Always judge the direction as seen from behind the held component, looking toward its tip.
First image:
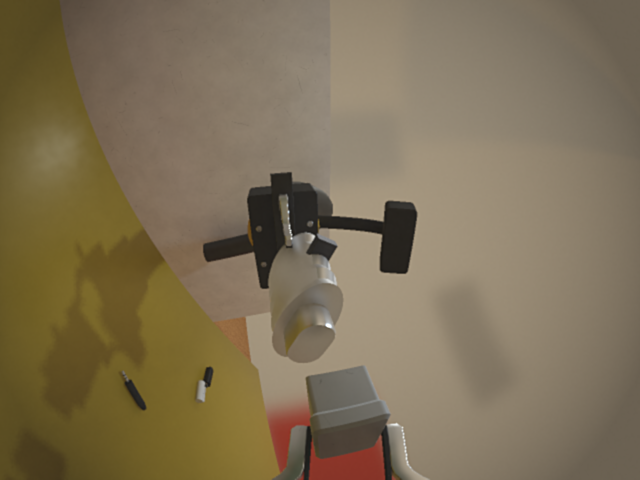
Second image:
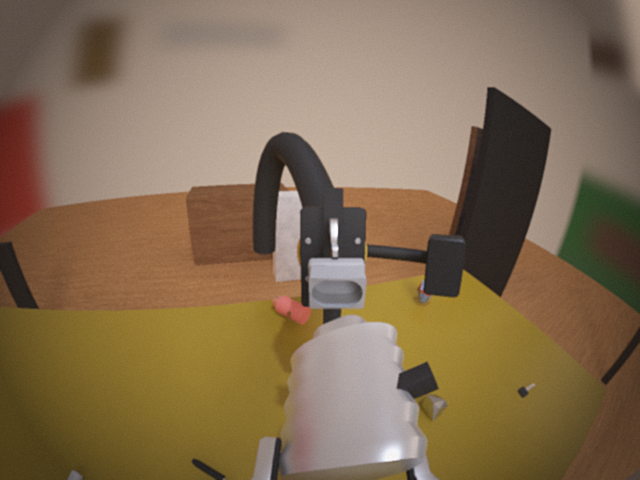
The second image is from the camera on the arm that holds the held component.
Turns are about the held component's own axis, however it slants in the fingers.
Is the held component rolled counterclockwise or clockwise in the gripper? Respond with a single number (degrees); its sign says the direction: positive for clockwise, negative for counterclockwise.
-30
